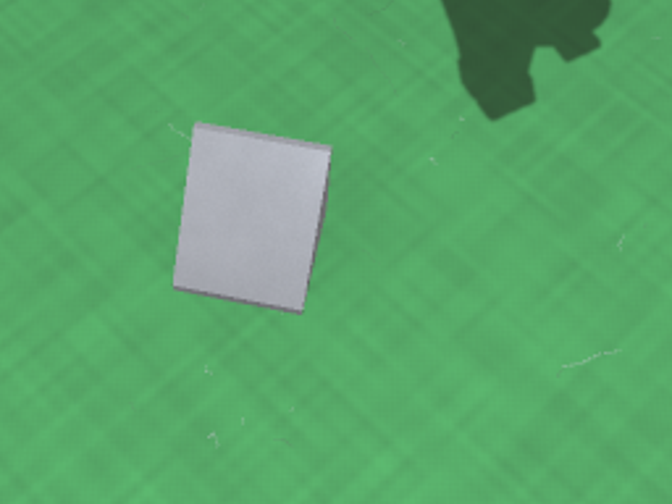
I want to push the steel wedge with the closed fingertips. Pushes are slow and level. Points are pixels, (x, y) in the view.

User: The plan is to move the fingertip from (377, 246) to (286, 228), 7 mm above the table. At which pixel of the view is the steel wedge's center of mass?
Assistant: (254, 214)

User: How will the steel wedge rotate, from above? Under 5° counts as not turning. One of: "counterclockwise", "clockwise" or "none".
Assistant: none
